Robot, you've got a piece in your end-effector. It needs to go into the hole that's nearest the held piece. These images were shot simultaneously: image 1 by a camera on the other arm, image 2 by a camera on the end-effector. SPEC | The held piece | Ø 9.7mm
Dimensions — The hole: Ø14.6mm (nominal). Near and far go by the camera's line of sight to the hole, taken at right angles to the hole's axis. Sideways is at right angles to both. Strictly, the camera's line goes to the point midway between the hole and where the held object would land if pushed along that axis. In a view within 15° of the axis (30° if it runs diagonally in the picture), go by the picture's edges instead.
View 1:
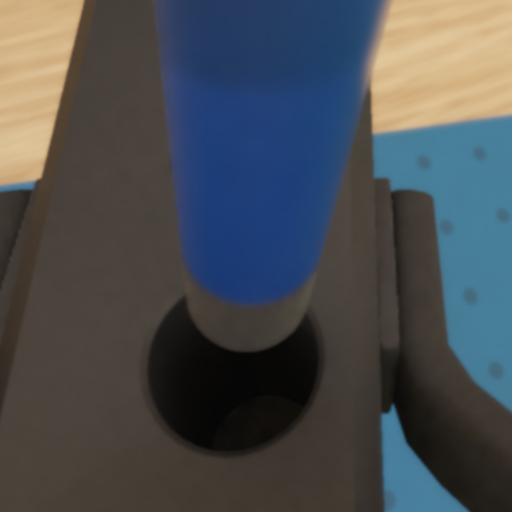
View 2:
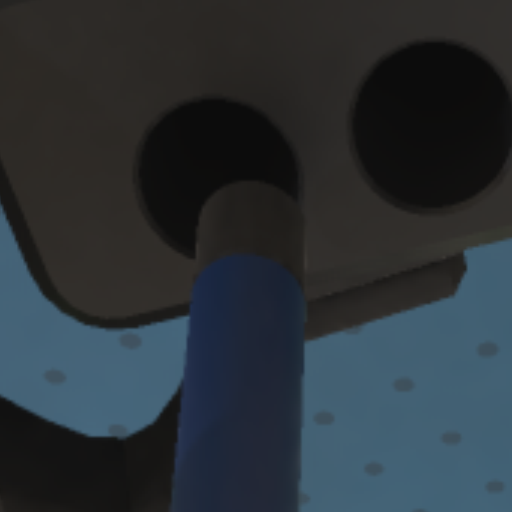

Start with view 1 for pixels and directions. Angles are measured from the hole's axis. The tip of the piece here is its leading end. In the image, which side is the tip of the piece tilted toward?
Left

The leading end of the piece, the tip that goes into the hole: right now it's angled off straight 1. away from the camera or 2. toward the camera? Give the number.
1

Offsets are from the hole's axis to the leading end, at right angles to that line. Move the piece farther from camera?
No

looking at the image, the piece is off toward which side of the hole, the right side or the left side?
the right side

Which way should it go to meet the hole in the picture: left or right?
Left
